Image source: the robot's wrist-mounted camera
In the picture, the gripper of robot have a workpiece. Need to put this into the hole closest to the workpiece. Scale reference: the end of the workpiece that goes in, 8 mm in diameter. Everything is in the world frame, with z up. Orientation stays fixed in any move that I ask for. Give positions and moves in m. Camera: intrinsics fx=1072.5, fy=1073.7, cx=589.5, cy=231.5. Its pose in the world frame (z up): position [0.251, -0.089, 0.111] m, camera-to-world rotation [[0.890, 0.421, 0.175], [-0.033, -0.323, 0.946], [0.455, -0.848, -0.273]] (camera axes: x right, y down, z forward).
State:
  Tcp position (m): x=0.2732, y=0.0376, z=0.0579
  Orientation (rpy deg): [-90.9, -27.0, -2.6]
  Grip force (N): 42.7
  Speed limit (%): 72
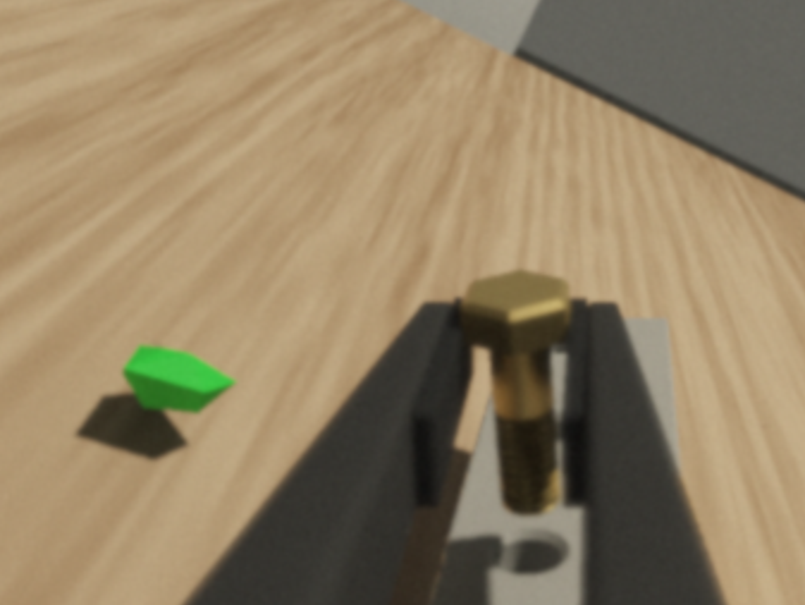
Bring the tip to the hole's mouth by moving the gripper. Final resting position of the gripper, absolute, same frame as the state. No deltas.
x=0.2760, y=0.0363, z=0.0516
